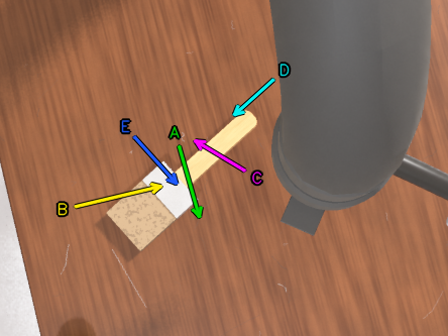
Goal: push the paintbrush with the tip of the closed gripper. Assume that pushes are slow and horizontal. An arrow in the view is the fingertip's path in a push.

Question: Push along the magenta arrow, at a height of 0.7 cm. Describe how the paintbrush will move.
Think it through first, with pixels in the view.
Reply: The push goes from [244, 170] to [195, 141].
In the view, it goes mostly left.
The center of mass is at [176, 184].
The push's line passes above the center of mass.
Pushing left, above the center of mass, turns it counterclockwise.
Answer: It slides, and turns counterclockwise by about 25° (seen from above).
